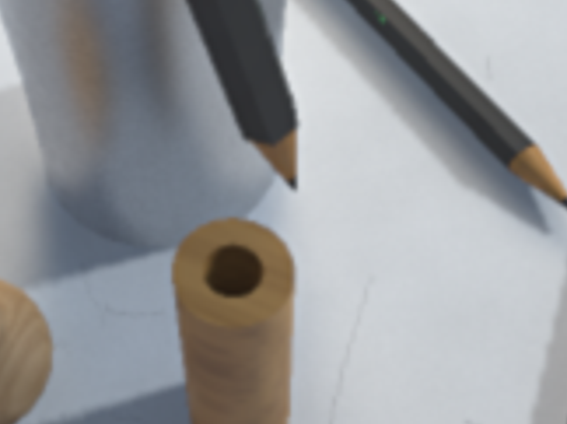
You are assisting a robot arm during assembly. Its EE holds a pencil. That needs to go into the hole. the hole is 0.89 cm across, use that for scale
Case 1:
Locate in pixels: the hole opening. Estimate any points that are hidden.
(232, 271)

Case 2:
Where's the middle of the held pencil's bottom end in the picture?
(294, 188)

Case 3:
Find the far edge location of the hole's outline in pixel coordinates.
(233, 244)

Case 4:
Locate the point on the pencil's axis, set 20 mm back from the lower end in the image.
(259, 96)

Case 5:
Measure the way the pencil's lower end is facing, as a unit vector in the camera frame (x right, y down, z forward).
[0.37, 0.61, 0.70]

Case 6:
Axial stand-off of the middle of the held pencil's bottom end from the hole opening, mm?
16.8 mm

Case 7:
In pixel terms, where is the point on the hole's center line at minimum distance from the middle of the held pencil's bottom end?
(230, 212)

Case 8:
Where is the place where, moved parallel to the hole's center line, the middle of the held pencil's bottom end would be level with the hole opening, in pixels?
(292, 249)

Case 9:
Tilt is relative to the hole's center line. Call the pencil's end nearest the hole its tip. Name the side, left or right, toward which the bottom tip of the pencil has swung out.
right

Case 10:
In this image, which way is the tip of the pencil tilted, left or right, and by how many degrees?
Right, 13.3 degrees

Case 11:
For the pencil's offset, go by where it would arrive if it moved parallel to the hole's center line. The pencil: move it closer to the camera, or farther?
Closer

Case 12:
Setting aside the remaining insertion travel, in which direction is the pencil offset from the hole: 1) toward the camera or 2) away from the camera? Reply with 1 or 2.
2

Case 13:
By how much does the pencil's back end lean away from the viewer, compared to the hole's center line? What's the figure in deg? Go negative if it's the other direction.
+3.9
